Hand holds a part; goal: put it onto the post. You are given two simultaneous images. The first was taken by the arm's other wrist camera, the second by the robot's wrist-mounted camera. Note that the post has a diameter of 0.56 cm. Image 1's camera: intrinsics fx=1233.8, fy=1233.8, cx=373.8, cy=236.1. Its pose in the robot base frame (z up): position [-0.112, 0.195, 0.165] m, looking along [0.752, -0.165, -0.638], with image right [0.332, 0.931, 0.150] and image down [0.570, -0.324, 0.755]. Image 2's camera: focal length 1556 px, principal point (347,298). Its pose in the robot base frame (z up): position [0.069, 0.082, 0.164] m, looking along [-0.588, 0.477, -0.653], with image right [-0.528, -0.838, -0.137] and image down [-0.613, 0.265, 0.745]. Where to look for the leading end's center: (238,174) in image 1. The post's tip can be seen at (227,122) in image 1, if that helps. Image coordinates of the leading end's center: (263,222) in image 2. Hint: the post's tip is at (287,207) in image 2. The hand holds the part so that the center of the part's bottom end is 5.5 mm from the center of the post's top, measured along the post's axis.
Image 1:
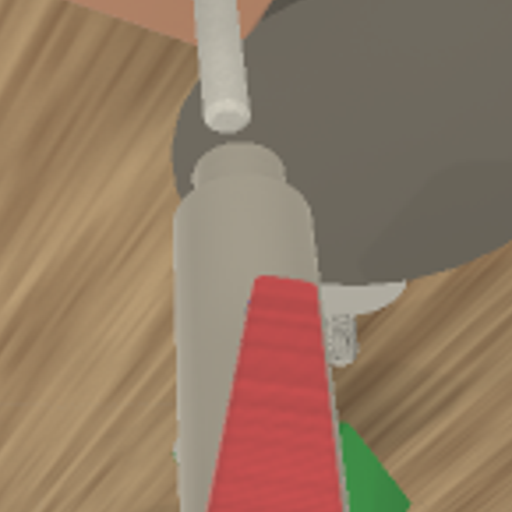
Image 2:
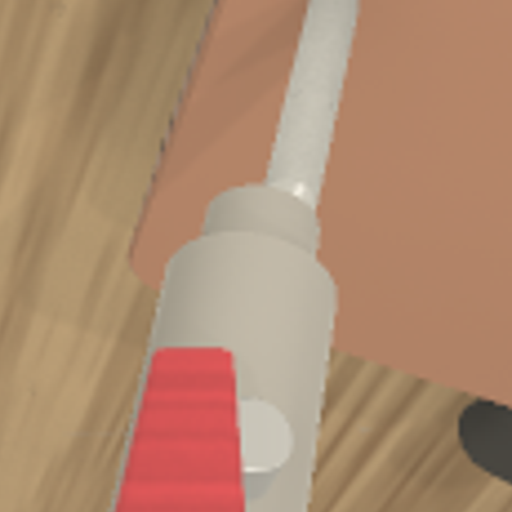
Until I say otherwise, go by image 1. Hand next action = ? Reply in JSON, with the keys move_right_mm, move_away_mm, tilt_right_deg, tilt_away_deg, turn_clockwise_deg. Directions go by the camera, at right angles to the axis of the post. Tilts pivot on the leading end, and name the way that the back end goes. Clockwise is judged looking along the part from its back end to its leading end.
{"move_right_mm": -0.7, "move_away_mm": -3.5, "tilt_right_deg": 1, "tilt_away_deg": 3, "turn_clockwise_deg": 0}
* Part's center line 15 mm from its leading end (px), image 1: (246,266)
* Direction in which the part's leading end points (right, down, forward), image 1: [-0.13, -0.73, 0.67]
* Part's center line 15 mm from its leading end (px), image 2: (240,346)
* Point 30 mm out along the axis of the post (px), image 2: (232,450)
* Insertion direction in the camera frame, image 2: [0.14, -0.74, 0.65]
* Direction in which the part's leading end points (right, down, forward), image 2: [0.10, -0.77, 0.63]
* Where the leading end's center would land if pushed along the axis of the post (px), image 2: (272,182)
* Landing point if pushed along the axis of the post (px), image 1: (235,142)
